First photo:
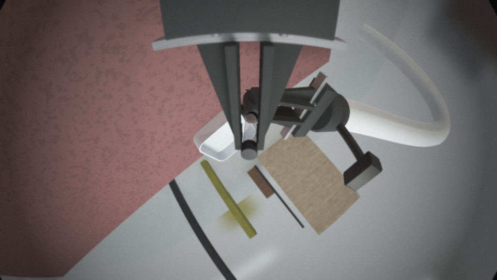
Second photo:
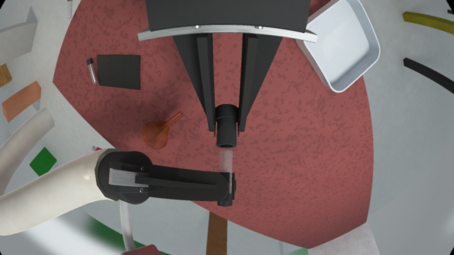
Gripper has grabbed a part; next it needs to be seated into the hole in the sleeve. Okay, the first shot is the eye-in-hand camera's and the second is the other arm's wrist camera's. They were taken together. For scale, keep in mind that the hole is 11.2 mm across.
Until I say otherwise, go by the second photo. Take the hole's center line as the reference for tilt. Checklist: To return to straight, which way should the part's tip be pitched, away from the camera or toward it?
The tip should be pitched 2° away from the camera.
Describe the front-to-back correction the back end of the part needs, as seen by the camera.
Leaning toward the camera
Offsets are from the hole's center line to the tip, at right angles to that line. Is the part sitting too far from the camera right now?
Yes
